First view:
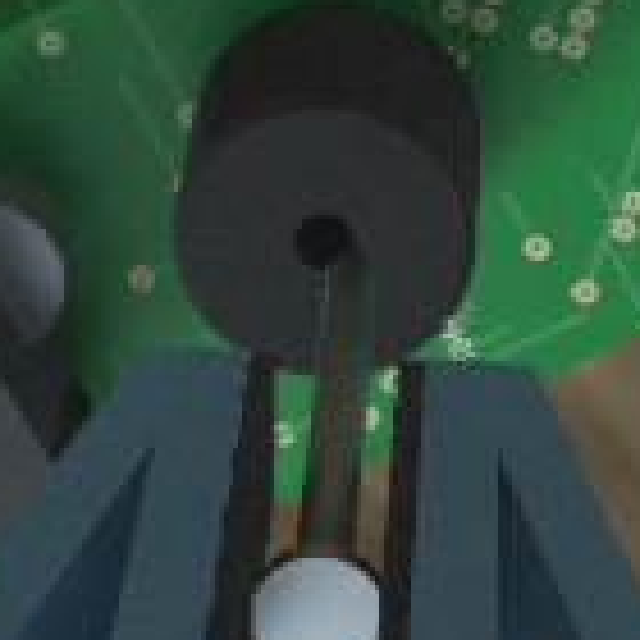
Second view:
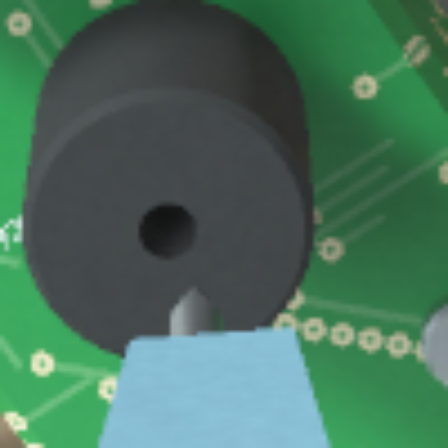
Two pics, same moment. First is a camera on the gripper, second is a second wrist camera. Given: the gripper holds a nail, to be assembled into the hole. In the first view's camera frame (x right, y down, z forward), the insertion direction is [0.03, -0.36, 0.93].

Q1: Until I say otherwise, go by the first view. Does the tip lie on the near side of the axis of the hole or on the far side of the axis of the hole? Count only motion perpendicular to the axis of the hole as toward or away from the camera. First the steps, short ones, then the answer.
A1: The first view: tip at (355, 248), hole at (323, 242)
The second view: tip at (195, 289), hole at (168, 231)
Let g be the gap along the axis, d the offset away from the first view's camera, and s the offset to the right in the first view
s ≈ 1.2 mm
In the first view it looks 0.1 mm out along the axis: 0.39 g + 0.92 d - 0.01 s = 0.1
In the second view it looks 1.1 mm across the axis (right is positive): -1.0 d + 0.03 s = 1.1
Solving: g = 2.8 mm, d = -1.1 mm
=> Near side

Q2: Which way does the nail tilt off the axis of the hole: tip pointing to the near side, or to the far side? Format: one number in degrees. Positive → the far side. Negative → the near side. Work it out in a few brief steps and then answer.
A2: If it were straight, the nail would be seen about 23° from end-on
It's seen about 22° from end-on
Its tail end leans 23 - 22 = 1° to the near side, so its tip points to the far side
=> 1

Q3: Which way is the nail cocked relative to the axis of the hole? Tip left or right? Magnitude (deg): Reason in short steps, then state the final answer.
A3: Tip at (355, 248)
20 mm back along its center line: (331, 484)
If it were straight, that would be at (331, 490)
The difference has a component of 0.2 px left
At about 31.29 px/mm, that's 0.2 / 31.29 = 0.0 mm
Its tail end leans asin(0.0 / 20) = 0° that way
=> 0°

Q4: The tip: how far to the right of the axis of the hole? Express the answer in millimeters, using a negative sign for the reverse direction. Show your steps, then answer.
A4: Tip at (355, 248), hole at (323, 242)
Gap along the axis ≈ 2.7 mm
Pushed straight in, it lands at (358, 219)
Its miss has a component of 32.0 px right
Scale that way ≈ 27.03 px/mm
Offset = 32.0 / 27.03 = 1.2 mm
=> 1.2
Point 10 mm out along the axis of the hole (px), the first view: (310, 353)
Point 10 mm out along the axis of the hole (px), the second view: (165, 343)
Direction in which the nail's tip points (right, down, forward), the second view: [-0.02, -0.19, 0.98]
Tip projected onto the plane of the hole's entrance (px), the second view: (195, 260)
